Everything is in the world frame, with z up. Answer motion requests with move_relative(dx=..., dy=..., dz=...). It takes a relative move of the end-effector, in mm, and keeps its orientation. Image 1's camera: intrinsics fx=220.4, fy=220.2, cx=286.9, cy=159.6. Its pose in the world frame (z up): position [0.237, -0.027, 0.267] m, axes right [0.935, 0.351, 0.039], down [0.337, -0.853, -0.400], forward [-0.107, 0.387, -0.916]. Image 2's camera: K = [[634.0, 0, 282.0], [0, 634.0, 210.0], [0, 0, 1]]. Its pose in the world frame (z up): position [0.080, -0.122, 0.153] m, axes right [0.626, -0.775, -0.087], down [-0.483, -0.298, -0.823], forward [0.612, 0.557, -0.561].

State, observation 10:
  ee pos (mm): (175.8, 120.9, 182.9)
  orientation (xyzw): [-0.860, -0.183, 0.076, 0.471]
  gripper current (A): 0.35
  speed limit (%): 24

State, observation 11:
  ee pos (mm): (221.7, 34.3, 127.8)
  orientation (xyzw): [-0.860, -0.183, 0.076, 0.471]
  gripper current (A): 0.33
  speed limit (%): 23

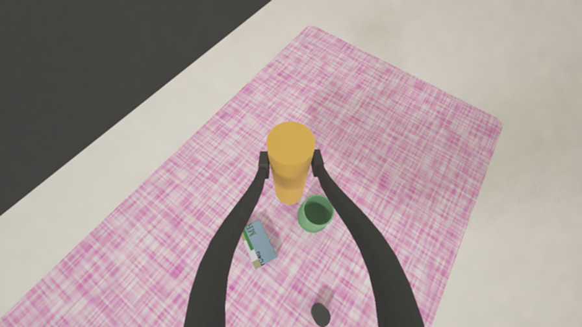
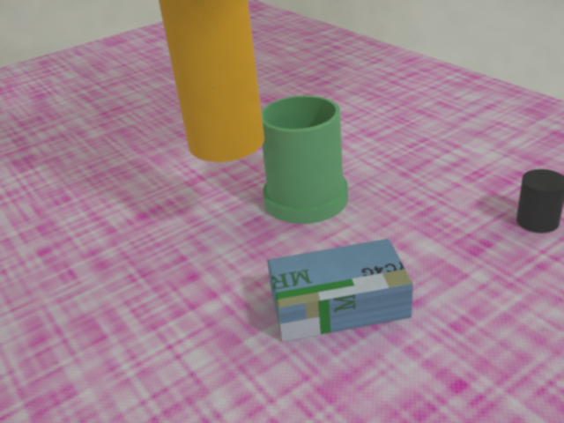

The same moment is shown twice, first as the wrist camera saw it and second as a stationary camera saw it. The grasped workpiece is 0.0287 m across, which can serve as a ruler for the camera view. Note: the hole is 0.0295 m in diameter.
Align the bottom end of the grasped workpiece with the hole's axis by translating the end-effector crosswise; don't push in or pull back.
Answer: move_relative(dx=34.5, dy=-7.9, dz=0.0)

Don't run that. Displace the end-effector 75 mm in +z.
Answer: move_relative(dx=0.0, dy=0.0, dz=75.0)
